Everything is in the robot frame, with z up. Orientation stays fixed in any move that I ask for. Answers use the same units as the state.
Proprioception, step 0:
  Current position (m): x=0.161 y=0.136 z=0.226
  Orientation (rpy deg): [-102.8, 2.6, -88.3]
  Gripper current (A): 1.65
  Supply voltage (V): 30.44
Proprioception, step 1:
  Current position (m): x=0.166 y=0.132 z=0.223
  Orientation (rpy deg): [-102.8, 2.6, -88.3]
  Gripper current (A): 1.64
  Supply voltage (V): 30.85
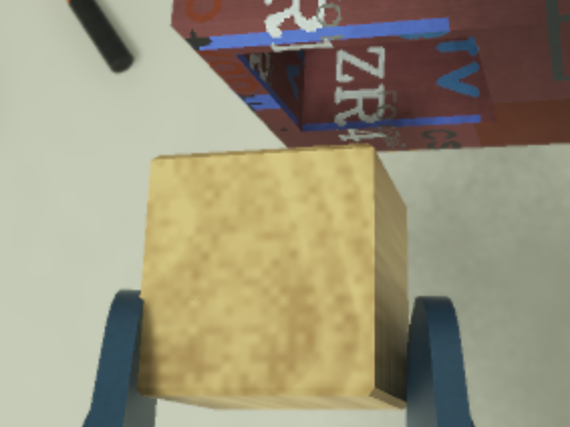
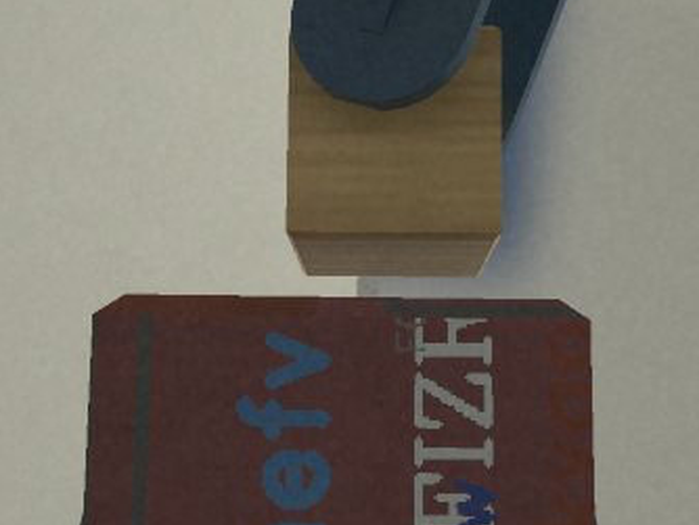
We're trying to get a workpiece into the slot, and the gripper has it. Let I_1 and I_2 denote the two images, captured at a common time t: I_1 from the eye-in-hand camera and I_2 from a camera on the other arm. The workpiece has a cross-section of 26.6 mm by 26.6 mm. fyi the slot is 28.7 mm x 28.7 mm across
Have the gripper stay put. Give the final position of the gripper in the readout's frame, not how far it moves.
x=0.166 y=0.132 z=0.223

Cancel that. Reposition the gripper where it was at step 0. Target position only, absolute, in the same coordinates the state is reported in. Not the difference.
x=0.161 y=0.136 z=0.226
